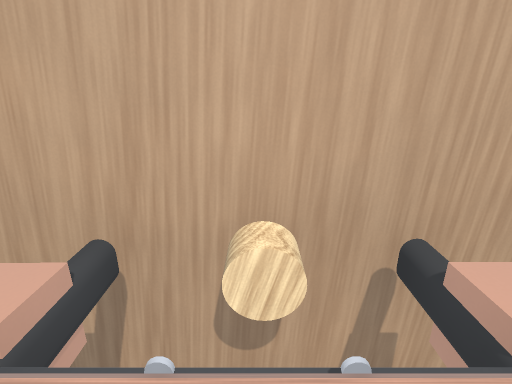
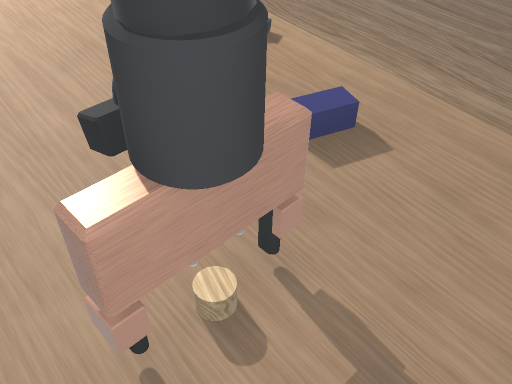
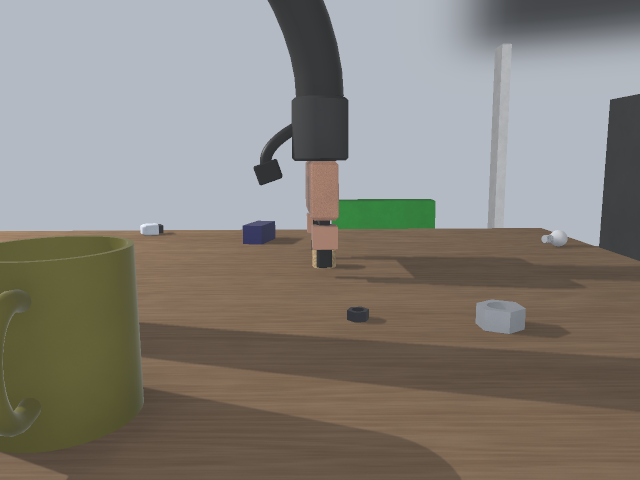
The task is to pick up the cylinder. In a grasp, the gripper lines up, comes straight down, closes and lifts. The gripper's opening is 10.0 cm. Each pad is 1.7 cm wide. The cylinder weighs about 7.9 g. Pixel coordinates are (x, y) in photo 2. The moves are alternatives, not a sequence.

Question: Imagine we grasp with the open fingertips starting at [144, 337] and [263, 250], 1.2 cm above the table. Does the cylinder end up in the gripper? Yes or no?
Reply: Yes

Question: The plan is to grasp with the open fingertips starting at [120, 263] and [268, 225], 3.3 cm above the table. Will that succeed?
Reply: No.

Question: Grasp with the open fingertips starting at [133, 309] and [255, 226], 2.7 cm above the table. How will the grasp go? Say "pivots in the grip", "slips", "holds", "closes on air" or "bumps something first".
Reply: closes on air

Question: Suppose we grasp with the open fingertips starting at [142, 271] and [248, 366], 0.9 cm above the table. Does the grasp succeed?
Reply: No

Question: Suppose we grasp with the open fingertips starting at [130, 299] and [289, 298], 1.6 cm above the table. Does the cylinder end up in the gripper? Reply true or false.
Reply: true

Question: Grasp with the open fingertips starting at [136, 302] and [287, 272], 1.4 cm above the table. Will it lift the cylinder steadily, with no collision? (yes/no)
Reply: yes

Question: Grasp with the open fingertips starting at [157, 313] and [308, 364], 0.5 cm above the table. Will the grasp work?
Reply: No
